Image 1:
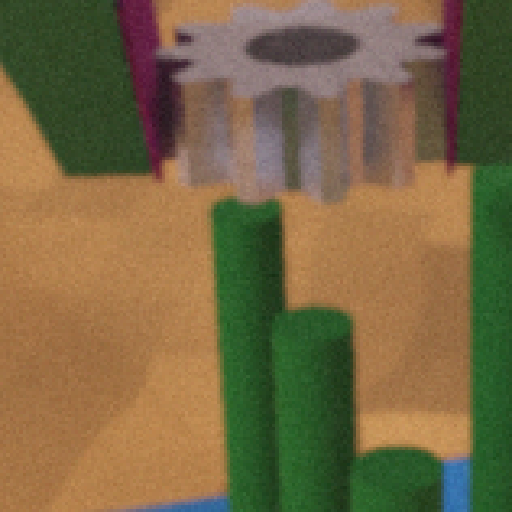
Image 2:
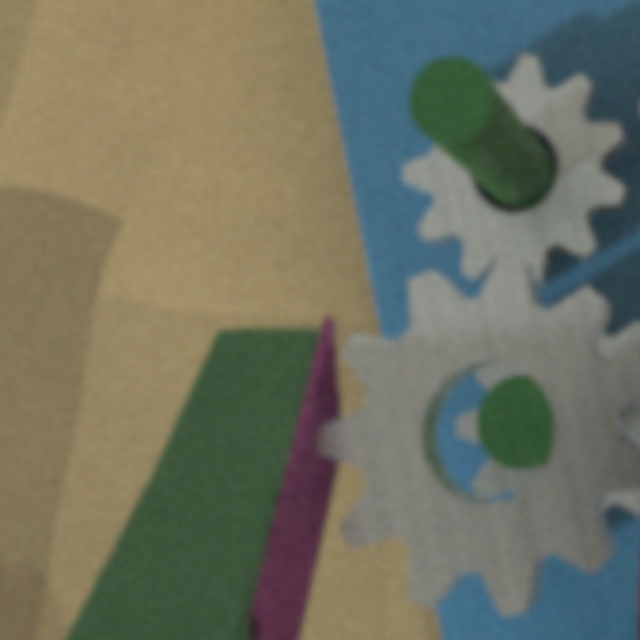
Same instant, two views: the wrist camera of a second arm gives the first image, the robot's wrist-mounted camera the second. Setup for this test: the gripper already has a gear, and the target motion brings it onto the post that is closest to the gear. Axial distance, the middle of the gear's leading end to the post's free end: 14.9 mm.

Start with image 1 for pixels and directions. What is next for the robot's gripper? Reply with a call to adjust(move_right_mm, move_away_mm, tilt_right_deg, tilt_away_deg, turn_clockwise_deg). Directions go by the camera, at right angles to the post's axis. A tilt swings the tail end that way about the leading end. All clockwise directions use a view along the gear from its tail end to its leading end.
adjust(0.0, 0.6, 0, 0, 0)
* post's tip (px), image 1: x=313, y=323
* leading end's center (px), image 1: x=306, y=148
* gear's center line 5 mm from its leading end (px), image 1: x=303, y=85
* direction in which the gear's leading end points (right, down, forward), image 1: [0.04, 0.85, 0.53]
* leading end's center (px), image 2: x=500, y=431
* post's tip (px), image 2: x=521, y=421
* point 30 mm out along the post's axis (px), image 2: x=477, y=422
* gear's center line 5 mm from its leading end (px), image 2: x=493, y=432
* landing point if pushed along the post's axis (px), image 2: x=520, y=430
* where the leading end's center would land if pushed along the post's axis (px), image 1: x=313, y=326

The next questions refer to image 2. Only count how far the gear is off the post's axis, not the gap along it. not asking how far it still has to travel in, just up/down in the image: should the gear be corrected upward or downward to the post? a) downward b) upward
b

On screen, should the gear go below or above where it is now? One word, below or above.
above
